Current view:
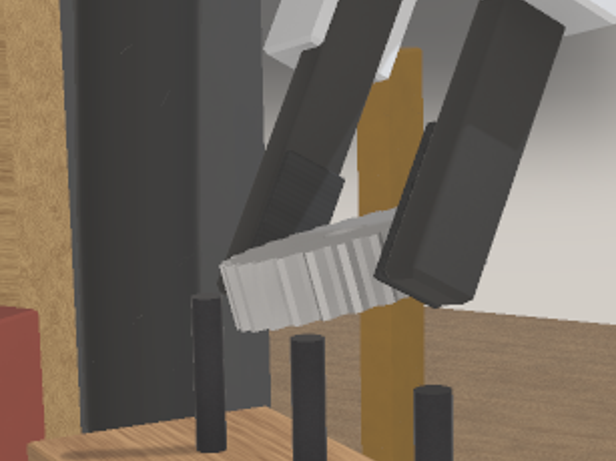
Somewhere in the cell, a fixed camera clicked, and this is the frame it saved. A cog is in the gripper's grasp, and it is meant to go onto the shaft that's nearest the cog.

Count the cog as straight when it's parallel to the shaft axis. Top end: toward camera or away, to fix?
toward
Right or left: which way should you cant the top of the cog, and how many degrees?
Right, 14.0 degrees
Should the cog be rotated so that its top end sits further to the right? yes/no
yes
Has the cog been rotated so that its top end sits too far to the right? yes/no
no
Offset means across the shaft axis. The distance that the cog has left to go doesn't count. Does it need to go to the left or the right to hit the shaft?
right
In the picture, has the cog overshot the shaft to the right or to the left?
It has overshot to the left.
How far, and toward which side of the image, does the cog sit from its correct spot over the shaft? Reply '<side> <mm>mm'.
left 13.4mm
